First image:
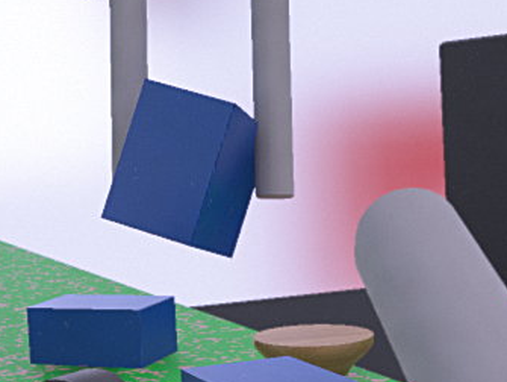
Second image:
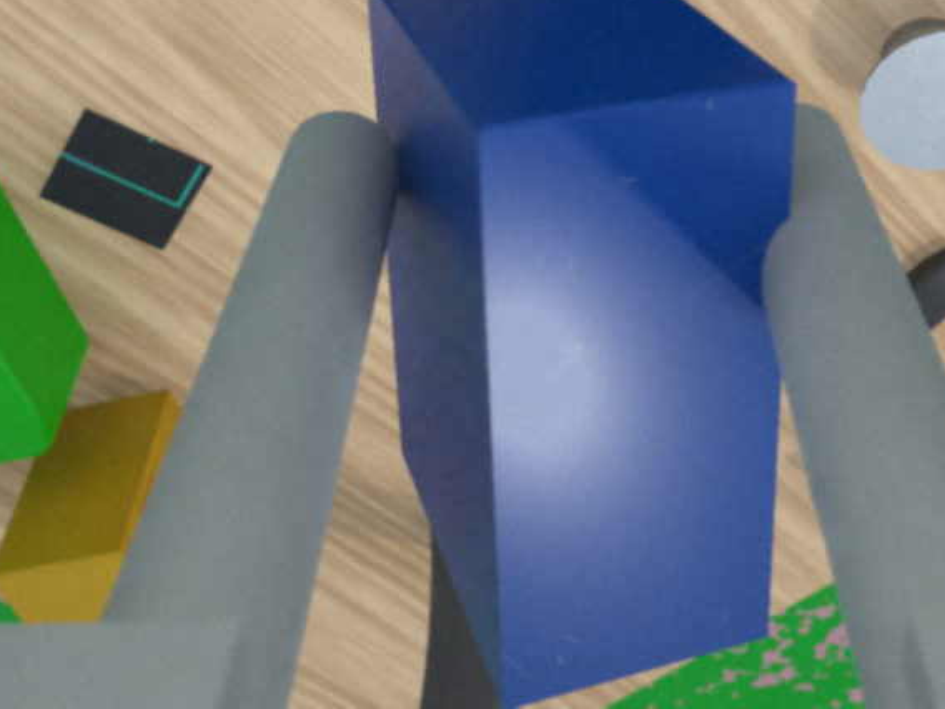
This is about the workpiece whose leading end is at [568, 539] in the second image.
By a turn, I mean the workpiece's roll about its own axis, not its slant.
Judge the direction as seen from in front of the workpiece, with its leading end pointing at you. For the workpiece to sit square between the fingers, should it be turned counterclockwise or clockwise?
Counterclockwise
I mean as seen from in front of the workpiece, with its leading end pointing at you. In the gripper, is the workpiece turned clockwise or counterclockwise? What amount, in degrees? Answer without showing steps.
Clockwise, 18.9°
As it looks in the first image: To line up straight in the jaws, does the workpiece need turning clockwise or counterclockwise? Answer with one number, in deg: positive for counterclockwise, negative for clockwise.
18.9
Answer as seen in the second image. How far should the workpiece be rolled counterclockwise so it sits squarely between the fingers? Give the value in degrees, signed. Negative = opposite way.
-18.9
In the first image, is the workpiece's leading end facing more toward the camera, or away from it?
Toward
